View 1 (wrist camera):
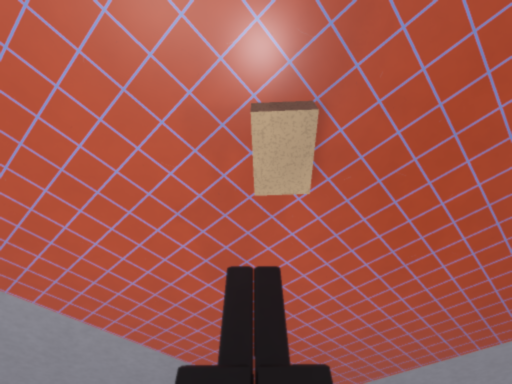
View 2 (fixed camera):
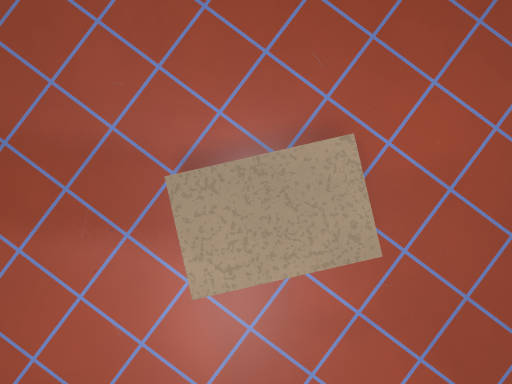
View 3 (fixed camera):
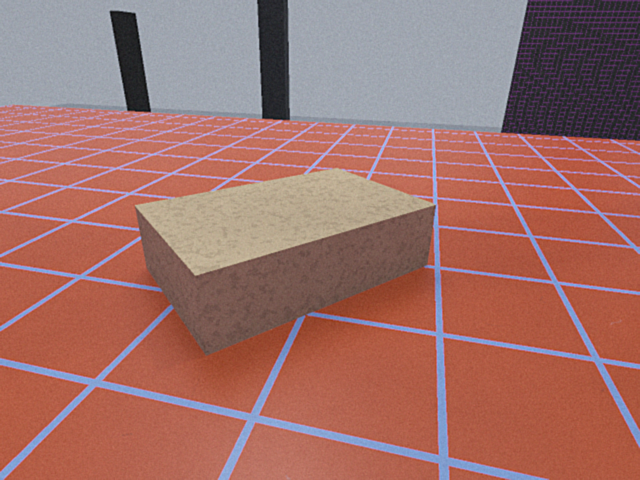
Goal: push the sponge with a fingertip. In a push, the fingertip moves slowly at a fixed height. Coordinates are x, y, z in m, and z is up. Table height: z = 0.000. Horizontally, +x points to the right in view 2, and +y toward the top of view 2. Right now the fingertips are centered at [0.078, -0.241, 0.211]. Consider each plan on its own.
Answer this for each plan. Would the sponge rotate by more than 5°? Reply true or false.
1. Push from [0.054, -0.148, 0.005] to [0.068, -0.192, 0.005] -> true
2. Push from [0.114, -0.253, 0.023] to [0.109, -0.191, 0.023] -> false
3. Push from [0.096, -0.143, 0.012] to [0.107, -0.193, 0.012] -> false
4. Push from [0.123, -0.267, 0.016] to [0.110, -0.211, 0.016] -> false
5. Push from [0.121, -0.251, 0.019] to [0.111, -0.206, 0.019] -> false
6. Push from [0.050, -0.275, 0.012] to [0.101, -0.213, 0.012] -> true
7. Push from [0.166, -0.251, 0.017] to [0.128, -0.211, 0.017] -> true
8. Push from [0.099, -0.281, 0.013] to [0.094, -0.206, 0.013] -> true
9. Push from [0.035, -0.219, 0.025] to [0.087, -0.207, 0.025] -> false
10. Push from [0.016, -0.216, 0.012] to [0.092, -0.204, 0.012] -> false
